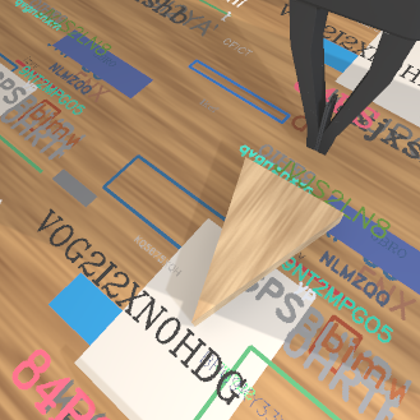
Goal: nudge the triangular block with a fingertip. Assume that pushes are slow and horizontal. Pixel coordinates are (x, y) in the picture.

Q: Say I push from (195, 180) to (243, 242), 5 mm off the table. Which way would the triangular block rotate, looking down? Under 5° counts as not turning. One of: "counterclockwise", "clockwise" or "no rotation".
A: counterclockwise
